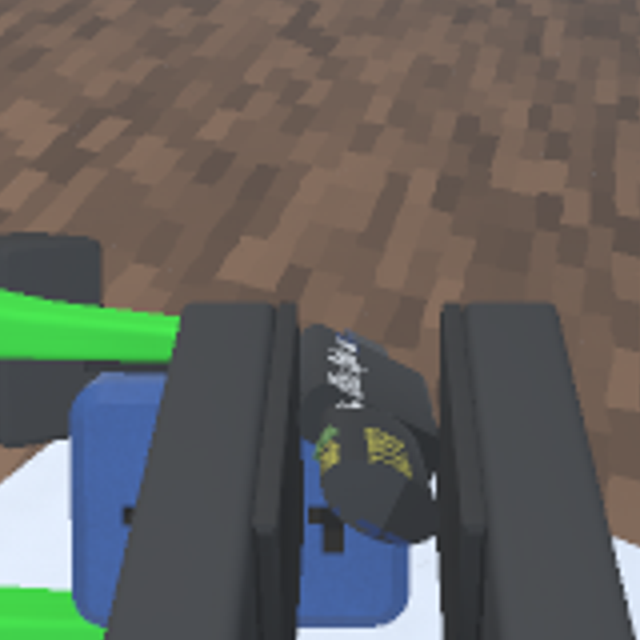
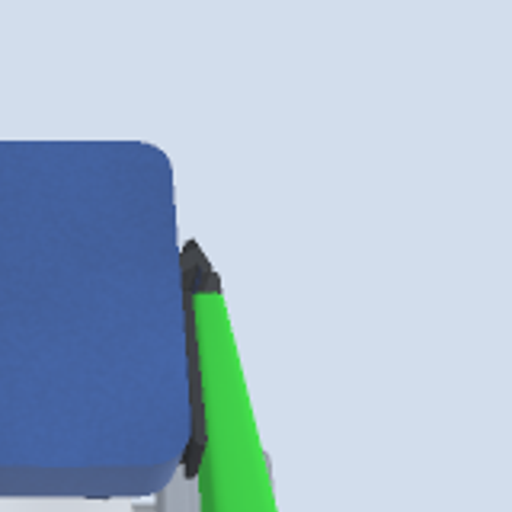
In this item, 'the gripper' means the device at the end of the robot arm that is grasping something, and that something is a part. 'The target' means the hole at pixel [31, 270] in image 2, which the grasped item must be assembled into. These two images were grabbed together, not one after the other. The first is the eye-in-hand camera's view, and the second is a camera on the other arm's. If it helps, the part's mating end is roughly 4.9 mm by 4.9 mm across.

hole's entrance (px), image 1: x=332, y=530
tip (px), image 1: x=355, y=357
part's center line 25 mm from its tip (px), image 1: x=364, y=407
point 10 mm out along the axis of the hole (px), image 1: x=331, y=559
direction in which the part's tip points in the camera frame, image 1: [-0.04, -0.06, 1.00]
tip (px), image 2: x=187, y=259
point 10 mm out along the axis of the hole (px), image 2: x=33, y=303
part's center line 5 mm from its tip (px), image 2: x=183, y=275
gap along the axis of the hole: 2 mm
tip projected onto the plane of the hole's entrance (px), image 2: x=189, y=250
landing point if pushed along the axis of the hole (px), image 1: x=355, y=353

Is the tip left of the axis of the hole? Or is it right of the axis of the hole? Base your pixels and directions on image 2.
right

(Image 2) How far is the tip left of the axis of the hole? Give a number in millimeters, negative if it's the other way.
-20

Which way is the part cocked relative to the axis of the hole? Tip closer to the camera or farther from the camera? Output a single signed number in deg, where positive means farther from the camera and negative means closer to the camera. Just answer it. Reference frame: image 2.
-2

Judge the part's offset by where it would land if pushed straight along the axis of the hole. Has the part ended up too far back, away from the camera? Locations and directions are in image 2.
Yes

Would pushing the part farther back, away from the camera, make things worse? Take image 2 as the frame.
Yes

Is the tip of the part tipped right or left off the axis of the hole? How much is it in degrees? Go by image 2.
1 degree right

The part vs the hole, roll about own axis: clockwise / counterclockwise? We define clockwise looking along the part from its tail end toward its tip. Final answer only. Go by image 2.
clockwise

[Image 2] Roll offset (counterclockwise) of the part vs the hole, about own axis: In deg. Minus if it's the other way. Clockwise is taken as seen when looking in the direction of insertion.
-27

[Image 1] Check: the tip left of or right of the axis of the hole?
right

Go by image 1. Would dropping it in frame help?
Yes

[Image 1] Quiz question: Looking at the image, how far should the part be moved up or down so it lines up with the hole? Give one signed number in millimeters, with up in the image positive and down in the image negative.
-20 mm
